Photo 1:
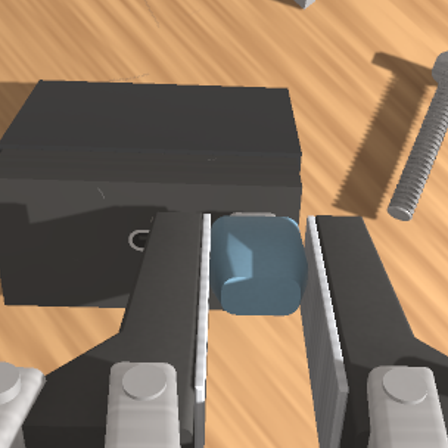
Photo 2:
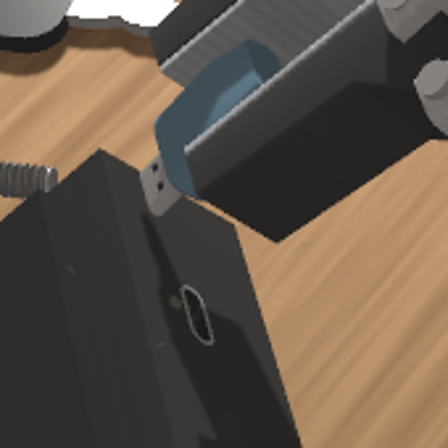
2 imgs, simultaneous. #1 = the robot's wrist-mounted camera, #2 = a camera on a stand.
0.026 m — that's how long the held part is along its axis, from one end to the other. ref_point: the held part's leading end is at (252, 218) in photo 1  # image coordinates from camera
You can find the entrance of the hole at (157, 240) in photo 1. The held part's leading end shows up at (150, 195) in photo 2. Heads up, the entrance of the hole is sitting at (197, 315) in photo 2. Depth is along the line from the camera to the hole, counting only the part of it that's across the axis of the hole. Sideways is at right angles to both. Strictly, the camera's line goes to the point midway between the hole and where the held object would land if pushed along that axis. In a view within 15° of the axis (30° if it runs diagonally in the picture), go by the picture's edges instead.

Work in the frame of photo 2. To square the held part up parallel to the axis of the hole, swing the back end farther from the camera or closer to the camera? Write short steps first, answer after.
If it were straight, the held part would be seen about 65° from end-on
It's seen about 60° from end-on
Its back end leans 65 - 60 = 5° closer to the camera, so its tip points farther from the camera
=> farther
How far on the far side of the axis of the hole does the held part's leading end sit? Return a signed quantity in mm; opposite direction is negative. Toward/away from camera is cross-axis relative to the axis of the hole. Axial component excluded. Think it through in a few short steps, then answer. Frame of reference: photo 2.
Photo 2: tip at (150, 195), hole at (197, 315)
Photo 1: tip at (252, 218), hole at (157, 240)
Let g be the gap along the axis, d the offset away from photo 2's camera, and s the offset downward in photo 2
s ≈ -16.6 mm
In photo 2 it looks 5.3 mm out along the axis: 0.9 g + 0.44 d + 0.02 s = 5.3
In photo 1 it looks 15.7 mm across the axis (right is positive): 0.81 d - 0.58 s = 15.7
Solving: g = 2.6 mm, d = 7.5 mm
=> 7.5
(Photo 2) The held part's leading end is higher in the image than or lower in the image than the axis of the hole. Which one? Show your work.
Tip at (150, 195), hole at (197, 315)
Gap along the axis ≈ 2.5 mm
Pushed straight in, it lands at (137, 205)
Its miss has a component of 122.3 px up in the image
Scale that way ≈ 7.38 px/mm
Offset = 122.3 / 7.38 = 16.6 mm
=> higher
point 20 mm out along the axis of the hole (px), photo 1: (146, 312)
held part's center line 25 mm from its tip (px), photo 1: (260, 293)
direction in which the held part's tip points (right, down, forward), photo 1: [-0.02, -0.38, 0.93]
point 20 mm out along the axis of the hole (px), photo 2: (305, 229)
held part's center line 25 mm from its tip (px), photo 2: (264, 75)
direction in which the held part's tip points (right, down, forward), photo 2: [-0.66, 0.61, 0.44]
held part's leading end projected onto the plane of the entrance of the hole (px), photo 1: (252, 211)
